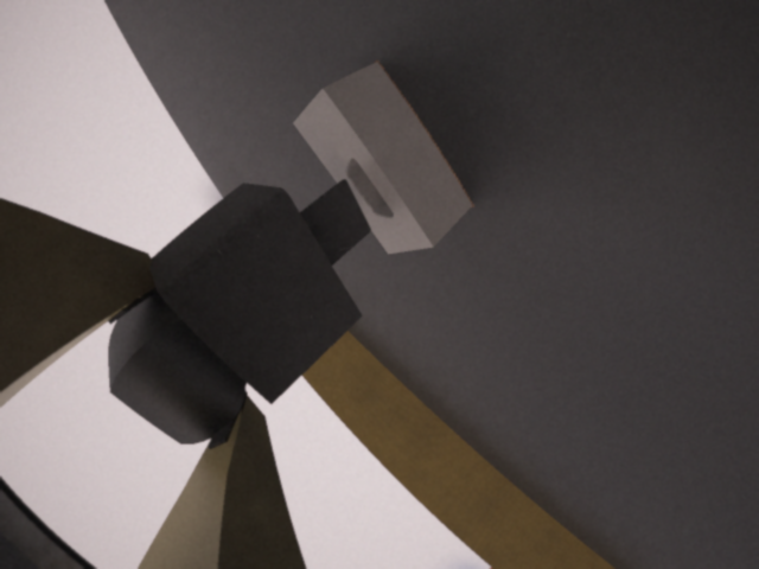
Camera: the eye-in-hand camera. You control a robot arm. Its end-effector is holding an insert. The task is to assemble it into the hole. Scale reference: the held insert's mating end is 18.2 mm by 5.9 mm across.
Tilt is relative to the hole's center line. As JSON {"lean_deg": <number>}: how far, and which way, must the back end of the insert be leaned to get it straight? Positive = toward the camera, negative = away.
{"lean_deg": 4}
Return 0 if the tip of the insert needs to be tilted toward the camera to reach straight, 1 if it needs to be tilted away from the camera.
1
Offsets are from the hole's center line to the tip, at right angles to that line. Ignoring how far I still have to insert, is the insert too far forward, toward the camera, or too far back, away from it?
It's too far back.
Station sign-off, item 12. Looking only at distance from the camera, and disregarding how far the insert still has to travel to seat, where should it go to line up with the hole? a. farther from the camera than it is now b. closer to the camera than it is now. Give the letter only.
b
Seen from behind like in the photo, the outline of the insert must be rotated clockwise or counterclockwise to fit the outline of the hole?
counterclockwise
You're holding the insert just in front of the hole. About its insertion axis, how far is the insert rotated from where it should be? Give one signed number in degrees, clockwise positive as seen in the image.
+19°
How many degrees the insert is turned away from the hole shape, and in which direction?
19° clockwise
